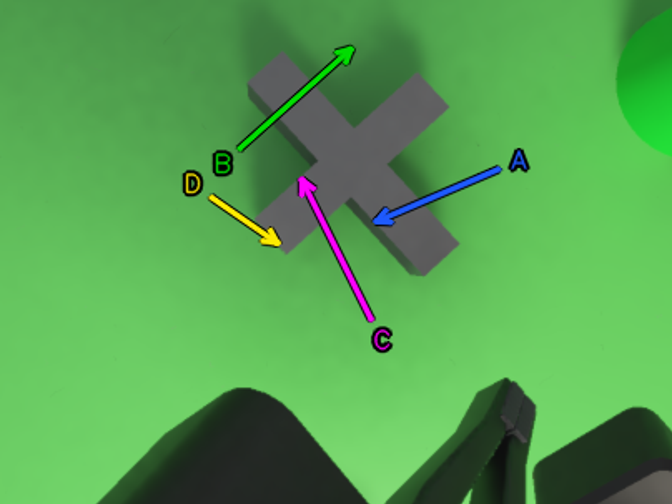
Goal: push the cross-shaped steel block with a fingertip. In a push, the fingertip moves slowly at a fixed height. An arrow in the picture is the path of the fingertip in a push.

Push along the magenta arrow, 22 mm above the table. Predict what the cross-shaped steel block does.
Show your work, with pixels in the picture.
The push goes from (371, 319) to (301, 179).
In the picture, it goes mostly up.
The center of mass is at (348, 166).
The push's line passes left of the center of mass.
Pushing up, left of the center of mass, turns it clockwise.
Answer: It slides, and turns clockwise by about 30° (seen from above).
